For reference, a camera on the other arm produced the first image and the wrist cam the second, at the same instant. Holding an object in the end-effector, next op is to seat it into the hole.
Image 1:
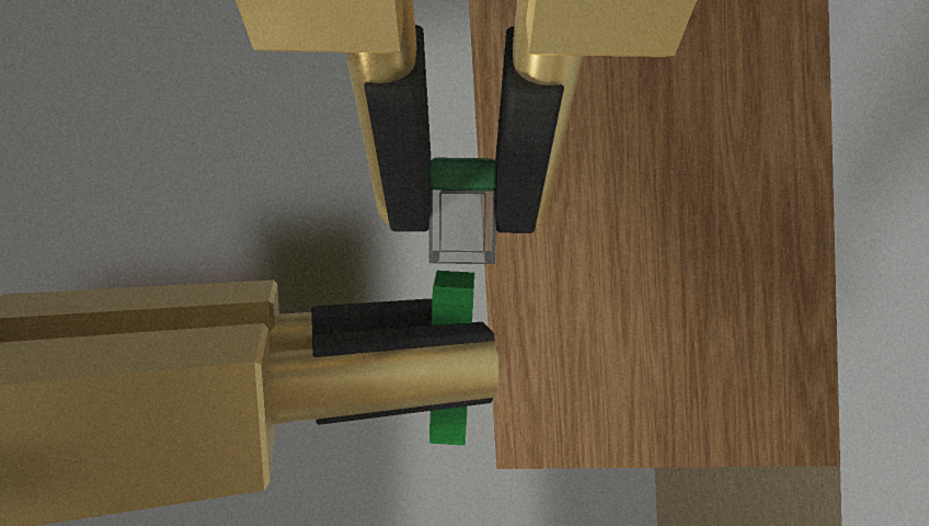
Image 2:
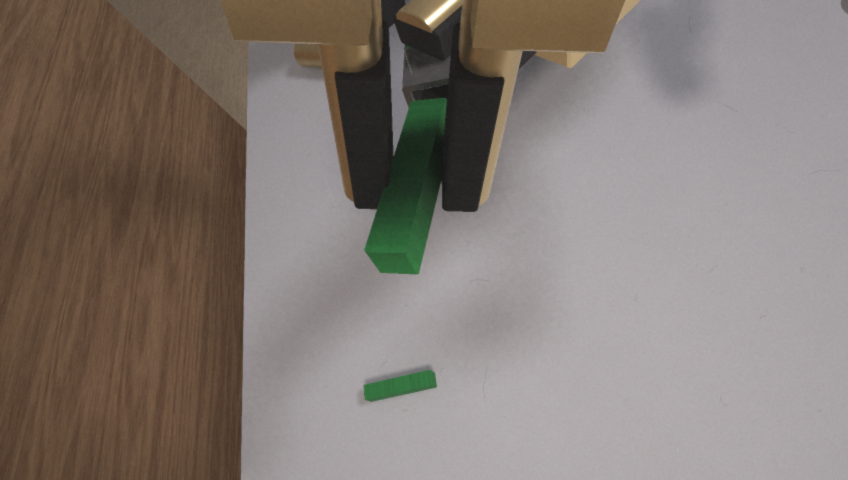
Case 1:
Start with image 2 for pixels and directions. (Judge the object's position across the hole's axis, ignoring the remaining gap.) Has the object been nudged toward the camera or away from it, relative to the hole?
Toward it

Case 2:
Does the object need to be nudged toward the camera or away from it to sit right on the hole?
Away from it

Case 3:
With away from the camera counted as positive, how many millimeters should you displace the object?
1.8 mm

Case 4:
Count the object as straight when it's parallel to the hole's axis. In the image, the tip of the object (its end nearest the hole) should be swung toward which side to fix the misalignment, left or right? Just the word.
left

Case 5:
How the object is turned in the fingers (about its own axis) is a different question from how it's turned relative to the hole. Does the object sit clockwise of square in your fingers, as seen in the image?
No

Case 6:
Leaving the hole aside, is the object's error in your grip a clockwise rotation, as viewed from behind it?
No
